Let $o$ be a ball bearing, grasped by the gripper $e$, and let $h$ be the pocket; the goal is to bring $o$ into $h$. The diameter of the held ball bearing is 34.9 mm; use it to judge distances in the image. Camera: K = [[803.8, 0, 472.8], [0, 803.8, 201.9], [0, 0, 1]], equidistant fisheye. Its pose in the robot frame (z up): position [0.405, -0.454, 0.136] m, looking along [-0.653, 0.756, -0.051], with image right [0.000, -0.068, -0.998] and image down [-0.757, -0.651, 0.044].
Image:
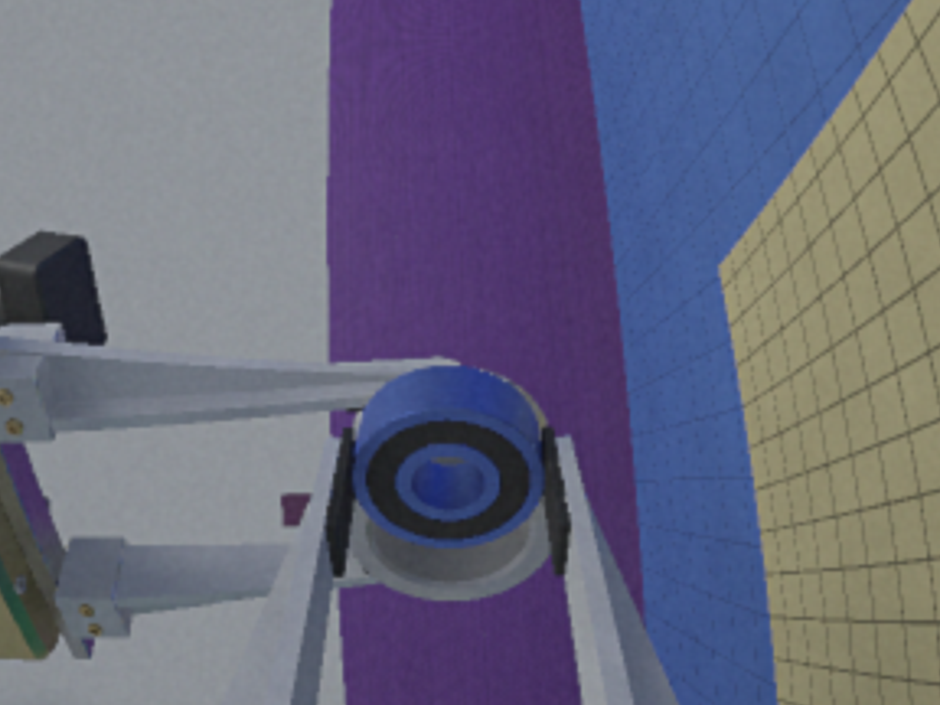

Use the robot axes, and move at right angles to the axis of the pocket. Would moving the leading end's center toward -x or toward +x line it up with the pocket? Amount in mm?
-x, 32 mm
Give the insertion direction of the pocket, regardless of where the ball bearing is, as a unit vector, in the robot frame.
[-0.33, 0.94, -0.04]
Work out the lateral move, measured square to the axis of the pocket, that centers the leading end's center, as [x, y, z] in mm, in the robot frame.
[-32.3, -11.3, 1.0]
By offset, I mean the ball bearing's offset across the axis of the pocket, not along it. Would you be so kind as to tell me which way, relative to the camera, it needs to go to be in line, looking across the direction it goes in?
Away from the camera
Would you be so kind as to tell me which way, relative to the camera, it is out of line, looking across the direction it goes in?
Toward the camera
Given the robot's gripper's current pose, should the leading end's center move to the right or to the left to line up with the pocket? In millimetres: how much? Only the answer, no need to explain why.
0 mm
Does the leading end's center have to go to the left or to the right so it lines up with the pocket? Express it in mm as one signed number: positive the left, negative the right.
0
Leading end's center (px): [448, 439]
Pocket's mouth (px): [450, 534]
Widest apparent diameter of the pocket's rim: 158 px
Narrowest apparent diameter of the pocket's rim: 108 px
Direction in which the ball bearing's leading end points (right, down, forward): [-0.01, -0.38, 0.93]
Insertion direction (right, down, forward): [-0.02, -0.37, 0.93]
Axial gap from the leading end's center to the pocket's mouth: 8 mm
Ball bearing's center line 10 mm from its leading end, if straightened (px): [448, 472]
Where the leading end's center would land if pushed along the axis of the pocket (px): [448, 415]
